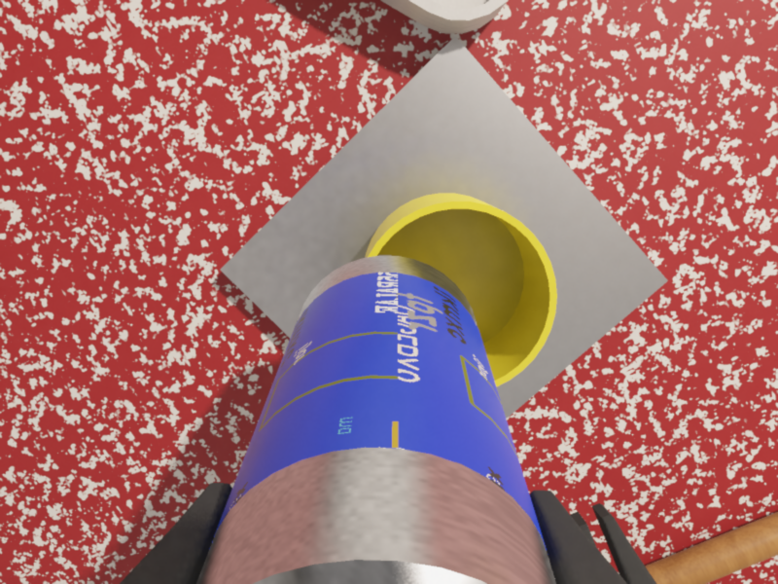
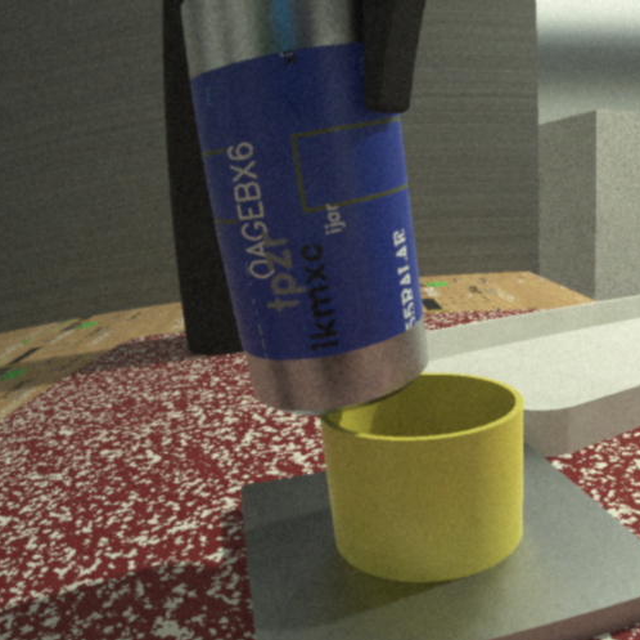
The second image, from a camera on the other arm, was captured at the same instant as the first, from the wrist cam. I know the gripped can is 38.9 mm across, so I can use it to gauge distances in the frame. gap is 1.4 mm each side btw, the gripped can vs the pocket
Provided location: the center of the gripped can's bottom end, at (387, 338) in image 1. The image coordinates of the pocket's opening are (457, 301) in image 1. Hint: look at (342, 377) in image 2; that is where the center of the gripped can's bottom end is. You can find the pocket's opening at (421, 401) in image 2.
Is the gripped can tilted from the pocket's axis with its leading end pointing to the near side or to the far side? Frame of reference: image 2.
far side
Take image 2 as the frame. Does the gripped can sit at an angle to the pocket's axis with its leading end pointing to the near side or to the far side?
far side
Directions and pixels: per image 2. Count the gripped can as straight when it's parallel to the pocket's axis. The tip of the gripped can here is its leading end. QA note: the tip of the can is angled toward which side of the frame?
Right
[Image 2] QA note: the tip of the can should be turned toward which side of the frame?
Left
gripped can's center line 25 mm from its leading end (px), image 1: (384, 397)
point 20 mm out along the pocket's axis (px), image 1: (468, 325)
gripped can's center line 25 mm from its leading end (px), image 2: (321, 267)
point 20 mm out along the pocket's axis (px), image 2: (416, 311)
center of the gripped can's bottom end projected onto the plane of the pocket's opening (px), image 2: (344, 403)
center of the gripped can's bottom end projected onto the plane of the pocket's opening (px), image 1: (387, 330)
